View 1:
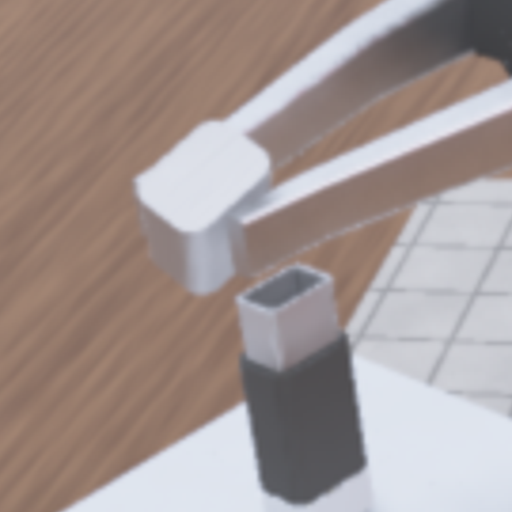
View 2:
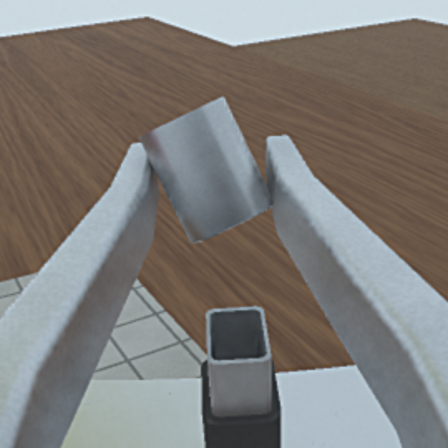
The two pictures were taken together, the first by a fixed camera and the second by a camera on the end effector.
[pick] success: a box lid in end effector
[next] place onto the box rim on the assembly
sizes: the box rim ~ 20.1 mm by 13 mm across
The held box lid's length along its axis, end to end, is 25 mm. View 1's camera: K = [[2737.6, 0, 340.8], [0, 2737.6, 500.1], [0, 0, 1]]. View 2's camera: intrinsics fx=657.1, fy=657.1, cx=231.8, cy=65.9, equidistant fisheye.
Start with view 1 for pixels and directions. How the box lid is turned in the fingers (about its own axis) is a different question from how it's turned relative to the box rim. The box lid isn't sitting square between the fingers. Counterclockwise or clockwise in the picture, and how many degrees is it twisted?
Clockwise, 3.7°
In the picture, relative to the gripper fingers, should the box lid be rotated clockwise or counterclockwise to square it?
It should be rotated counterclockwise.
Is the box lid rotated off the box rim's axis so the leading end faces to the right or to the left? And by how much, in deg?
0.8° left
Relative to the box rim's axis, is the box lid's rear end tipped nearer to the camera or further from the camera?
nearer
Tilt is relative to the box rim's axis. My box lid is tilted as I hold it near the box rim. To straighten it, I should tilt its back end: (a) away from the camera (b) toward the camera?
a
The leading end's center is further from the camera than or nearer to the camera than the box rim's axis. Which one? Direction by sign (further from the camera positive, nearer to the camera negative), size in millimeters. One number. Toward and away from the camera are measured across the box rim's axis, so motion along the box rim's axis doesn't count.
-9.9
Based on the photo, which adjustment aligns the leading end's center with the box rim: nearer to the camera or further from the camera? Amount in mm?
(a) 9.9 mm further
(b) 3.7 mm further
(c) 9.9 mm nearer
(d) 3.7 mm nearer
a
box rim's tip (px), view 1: (284, 288)
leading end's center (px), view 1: (213, 240)
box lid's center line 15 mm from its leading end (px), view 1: (207, 202)
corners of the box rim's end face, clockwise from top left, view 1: (233, 299), (296, 262), (334, 277), (271, 314)
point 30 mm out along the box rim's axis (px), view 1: (265, 171)
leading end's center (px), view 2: (232, 216)
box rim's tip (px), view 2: (237, 333)
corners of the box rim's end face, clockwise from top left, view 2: (205, 309), (263, 305), (272, 360), (207, 364)
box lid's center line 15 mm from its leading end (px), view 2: (203, 157)
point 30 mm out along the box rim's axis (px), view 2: (231, 211)
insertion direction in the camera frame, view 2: [0.04, 0.97, 0.24]
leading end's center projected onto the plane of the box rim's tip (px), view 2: (236, 291)
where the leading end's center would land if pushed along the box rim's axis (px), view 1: (227, 318)
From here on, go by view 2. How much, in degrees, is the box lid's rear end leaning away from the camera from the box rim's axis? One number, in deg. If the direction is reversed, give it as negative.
17.5
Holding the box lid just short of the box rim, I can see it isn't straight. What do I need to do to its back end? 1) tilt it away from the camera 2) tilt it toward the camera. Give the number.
2
